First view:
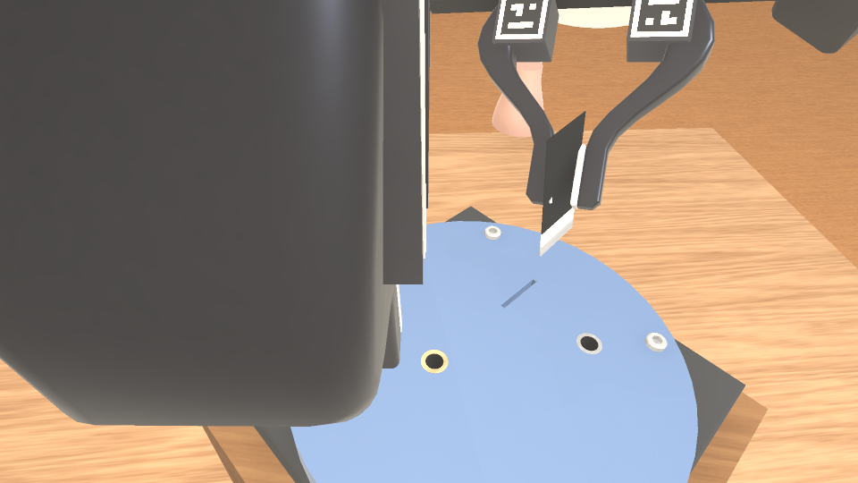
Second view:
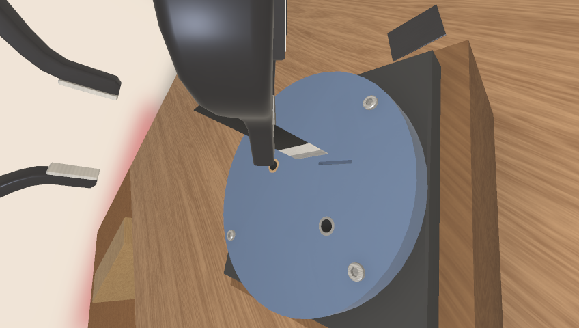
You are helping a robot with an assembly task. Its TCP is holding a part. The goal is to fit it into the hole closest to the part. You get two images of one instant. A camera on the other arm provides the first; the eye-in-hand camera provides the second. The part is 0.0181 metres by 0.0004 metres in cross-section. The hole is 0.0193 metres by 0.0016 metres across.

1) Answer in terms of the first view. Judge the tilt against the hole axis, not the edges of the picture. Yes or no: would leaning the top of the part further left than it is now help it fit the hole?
no
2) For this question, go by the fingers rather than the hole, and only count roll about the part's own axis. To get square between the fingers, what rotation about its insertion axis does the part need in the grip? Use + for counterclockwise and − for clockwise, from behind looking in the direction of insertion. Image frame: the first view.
24°
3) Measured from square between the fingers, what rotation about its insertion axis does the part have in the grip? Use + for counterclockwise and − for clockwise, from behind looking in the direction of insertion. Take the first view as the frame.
-24°
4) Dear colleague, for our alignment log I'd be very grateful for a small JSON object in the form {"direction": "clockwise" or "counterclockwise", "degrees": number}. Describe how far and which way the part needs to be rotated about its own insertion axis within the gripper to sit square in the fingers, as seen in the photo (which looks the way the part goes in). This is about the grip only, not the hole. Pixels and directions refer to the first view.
{"direction": "counterclockwise", "degrees": 24}
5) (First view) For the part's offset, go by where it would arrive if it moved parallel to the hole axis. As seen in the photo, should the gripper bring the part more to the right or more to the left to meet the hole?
It should bring it more to the left.
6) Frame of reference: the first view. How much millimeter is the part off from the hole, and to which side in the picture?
7.6 mm to the right
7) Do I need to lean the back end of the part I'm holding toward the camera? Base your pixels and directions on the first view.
No.
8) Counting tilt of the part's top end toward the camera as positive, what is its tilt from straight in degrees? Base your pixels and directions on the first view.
5°
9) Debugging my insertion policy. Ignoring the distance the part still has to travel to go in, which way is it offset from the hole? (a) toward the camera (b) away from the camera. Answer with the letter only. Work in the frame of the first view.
b
